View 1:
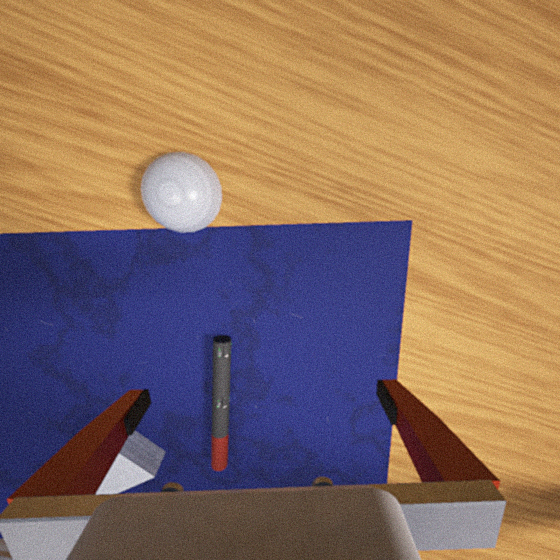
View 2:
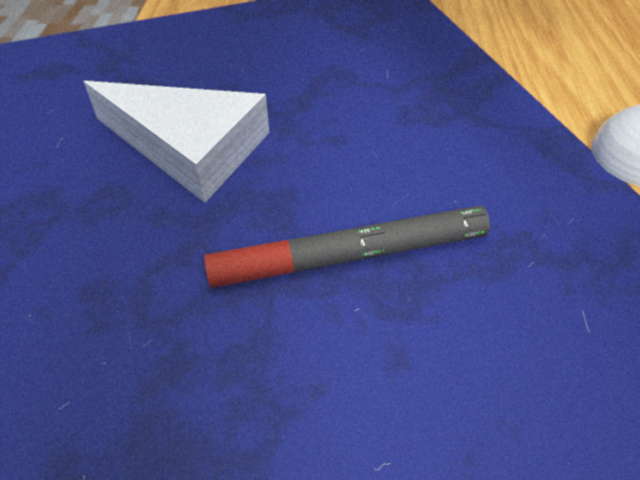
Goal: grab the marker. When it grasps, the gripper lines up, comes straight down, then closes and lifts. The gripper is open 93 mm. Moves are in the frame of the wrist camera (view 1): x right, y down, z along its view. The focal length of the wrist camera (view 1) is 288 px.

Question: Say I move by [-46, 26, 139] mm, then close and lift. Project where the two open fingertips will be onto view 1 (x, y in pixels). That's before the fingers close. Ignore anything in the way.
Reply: [168, 362] and [272, 358]

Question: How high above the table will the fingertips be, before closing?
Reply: 8 mm

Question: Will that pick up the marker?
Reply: Yes
